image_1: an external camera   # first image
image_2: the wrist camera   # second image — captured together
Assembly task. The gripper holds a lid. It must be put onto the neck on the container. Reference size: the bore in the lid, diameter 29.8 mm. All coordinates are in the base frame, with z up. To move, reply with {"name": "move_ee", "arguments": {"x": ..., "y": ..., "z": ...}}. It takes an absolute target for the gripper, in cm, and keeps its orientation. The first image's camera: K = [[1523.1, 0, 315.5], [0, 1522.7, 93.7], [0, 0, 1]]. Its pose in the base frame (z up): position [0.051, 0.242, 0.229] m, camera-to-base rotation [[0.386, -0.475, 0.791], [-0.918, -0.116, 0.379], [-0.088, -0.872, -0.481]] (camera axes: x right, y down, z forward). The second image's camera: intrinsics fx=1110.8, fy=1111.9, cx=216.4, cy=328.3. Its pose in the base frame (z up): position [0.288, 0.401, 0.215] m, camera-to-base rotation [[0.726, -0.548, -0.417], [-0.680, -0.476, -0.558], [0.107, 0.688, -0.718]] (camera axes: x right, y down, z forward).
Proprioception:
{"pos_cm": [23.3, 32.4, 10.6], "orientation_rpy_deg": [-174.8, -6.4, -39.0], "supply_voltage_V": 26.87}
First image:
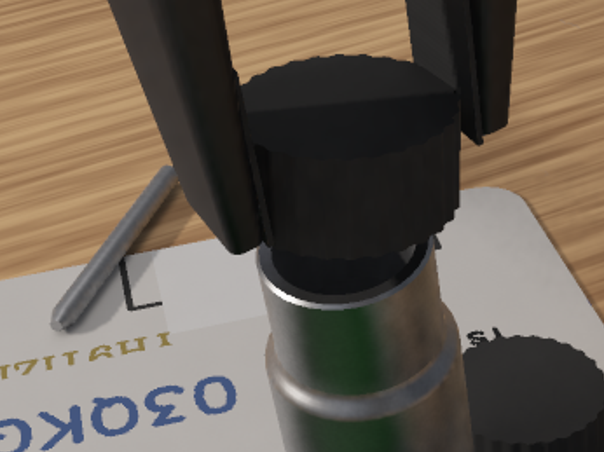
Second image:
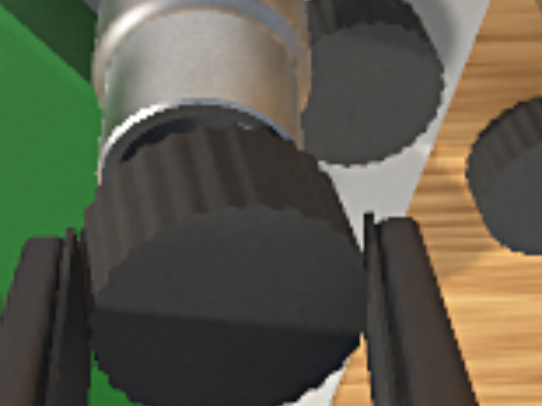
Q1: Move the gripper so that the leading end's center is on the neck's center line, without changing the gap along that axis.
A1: {"name": "move_ee", "arguments": {"x": 23.3, "y": 32.6, "z": 10.6}}
